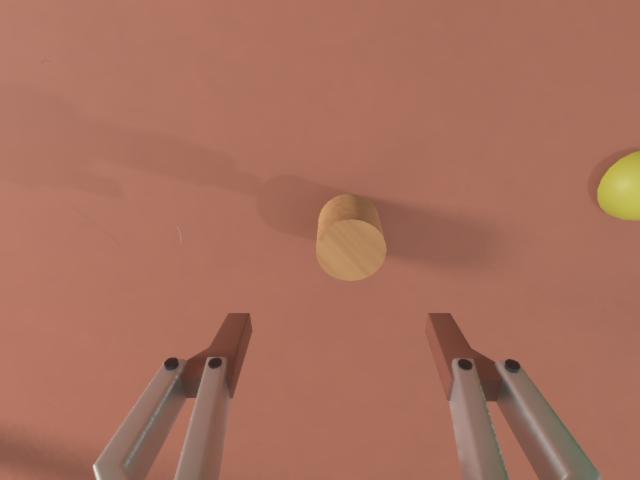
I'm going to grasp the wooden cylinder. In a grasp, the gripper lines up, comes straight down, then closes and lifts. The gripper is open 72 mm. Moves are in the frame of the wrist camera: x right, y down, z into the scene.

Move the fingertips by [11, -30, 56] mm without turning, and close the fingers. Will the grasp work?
Yes

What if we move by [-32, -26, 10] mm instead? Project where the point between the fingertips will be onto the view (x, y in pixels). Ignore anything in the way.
[263, 257]

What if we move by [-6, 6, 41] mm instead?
[323, 316]

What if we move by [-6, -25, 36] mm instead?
[323, 258]

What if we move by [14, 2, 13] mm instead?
[368, 319]

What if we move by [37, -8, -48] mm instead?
[478, 333]

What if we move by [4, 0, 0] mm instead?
[348, 322]

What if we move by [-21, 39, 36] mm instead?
[293, 382]

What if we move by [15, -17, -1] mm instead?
[373, 282]
